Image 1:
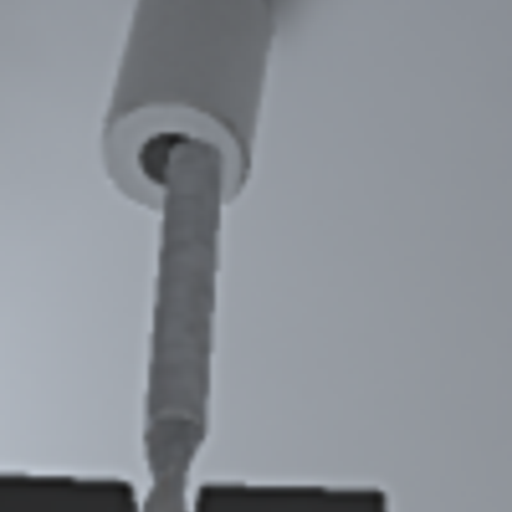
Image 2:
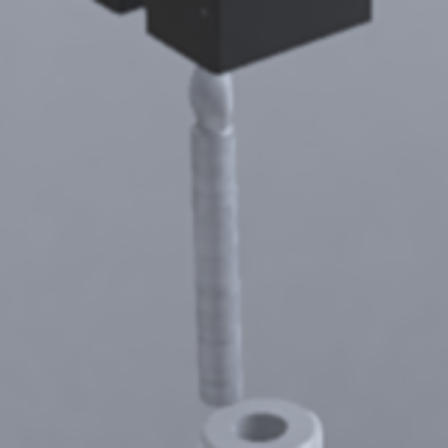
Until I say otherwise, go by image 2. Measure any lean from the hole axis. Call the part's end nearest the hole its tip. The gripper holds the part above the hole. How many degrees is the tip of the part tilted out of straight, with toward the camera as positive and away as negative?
+5°
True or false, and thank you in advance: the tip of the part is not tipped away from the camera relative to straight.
True
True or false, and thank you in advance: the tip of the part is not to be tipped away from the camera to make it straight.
False
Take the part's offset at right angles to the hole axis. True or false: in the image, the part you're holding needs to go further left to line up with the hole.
False
